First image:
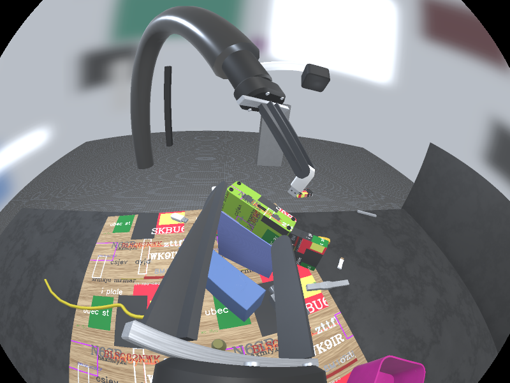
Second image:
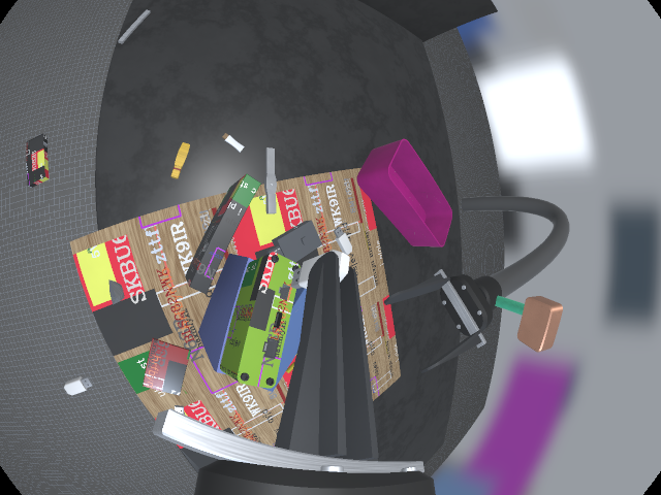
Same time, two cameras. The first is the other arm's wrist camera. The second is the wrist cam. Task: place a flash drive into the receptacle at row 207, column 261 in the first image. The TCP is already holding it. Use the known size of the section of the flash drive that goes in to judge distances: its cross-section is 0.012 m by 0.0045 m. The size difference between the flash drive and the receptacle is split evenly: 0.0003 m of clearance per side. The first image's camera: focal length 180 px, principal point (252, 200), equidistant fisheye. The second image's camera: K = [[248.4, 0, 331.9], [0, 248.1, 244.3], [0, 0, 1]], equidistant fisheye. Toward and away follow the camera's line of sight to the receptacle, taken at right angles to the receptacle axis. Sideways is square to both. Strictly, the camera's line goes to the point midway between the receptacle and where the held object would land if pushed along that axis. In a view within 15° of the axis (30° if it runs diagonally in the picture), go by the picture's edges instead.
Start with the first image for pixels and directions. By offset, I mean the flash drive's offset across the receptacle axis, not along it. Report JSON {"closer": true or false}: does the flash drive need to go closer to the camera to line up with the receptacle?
{"closer": true}
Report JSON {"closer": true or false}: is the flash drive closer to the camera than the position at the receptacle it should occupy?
{"closer": false}
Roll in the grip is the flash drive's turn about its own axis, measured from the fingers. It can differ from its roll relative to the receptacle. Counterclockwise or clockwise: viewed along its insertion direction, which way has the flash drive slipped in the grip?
It has slipped counterclockwise in the grip.
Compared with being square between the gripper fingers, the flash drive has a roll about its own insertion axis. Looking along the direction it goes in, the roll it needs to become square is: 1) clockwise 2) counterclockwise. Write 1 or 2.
1
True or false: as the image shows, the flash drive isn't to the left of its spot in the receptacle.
True
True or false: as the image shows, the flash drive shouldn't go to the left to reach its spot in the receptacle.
False
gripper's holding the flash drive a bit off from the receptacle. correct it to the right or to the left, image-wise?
to the left
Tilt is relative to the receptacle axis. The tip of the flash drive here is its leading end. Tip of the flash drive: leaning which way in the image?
Left
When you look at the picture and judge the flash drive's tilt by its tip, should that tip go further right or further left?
The tip should go further right.
